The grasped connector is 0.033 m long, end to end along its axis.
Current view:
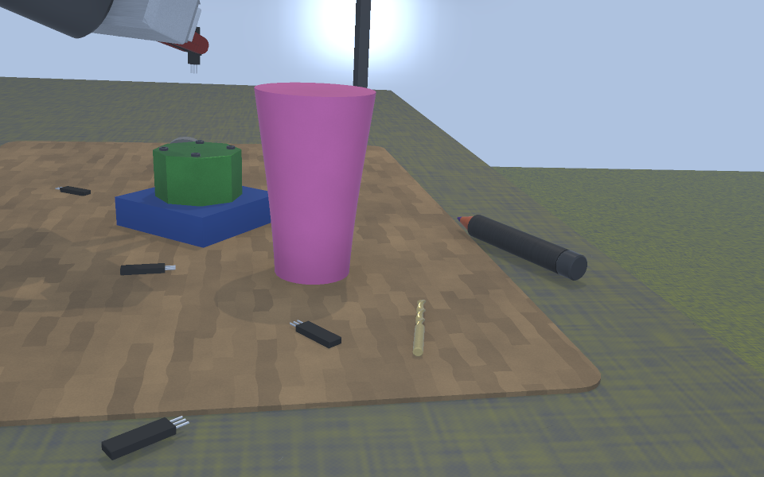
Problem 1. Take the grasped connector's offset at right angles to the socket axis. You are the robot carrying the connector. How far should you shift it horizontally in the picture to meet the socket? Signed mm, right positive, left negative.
-3.3 mm
